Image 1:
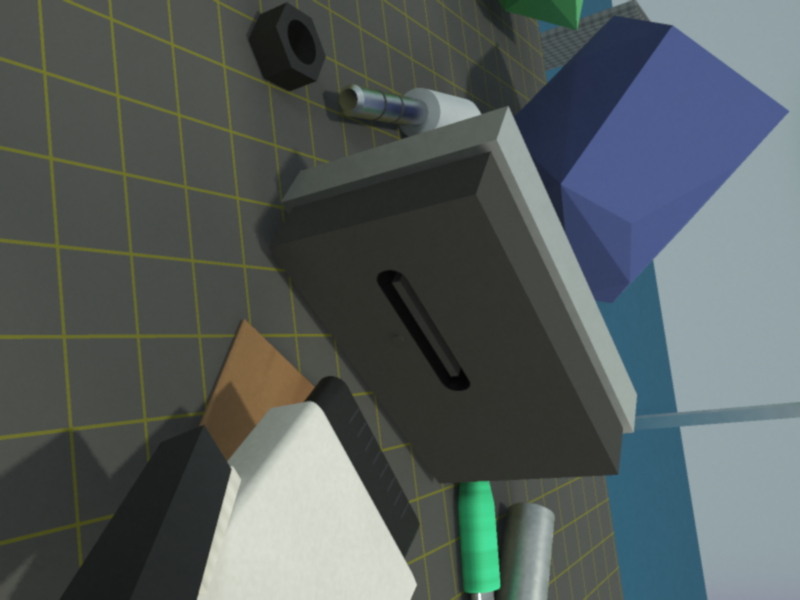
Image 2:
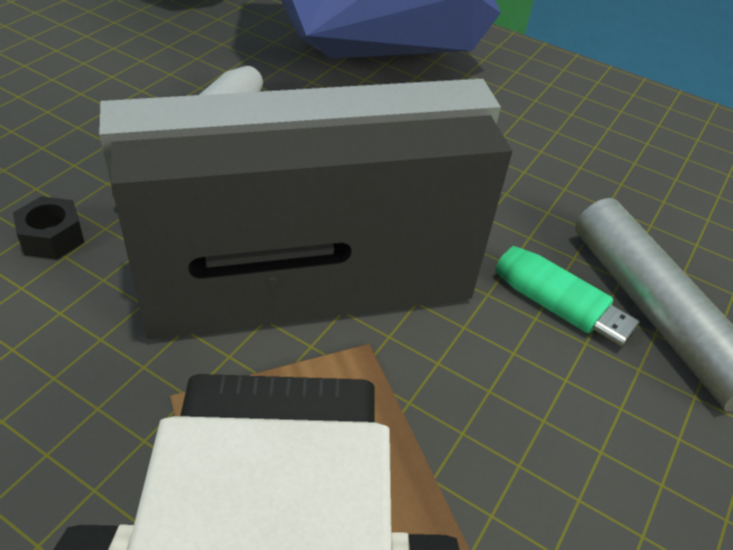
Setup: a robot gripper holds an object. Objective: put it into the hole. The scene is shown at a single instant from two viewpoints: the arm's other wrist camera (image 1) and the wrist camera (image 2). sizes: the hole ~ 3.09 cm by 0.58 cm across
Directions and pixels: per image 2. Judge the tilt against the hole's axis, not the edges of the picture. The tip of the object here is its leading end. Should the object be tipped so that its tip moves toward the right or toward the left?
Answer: Its tip should move toward the left.

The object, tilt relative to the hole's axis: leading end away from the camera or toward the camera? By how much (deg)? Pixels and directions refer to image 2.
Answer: Away, 3°

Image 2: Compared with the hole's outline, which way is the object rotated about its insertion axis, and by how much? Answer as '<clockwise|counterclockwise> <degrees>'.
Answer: counterclockwise 2

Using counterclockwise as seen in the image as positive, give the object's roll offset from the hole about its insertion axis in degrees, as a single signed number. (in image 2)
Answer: 2

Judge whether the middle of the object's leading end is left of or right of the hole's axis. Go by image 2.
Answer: Left

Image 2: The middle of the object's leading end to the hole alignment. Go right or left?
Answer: Right
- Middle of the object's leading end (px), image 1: (371, 456)
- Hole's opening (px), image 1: (425, 334)
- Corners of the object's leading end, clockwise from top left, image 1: (314, 379), (342, 373), (424, 528), (397, 530)
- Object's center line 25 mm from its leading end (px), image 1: (295, 584)
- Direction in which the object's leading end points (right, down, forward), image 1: [0.36, -0.49, 0.79]
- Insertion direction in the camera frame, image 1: [0.28, -0.68, 0.68]
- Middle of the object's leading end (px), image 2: (282, 385)
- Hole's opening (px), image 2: (271, 260)
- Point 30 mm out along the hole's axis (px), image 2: (297, 391)
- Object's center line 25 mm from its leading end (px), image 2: (265, 533)
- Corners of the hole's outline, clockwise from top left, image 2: (187, 258), (351, 241), (350, 262), (190, 280)
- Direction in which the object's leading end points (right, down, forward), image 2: [0.01, -0.71, 0.71]
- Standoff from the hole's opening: 28 mm
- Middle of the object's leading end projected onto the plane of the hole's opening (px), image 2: (259, 262)
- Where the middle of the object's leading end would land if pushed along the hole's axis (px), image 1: (418, 325)

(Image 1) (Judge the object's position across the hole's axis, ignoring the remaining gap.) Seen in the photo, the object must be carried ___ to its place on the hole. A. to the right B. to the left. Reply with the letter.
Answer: A
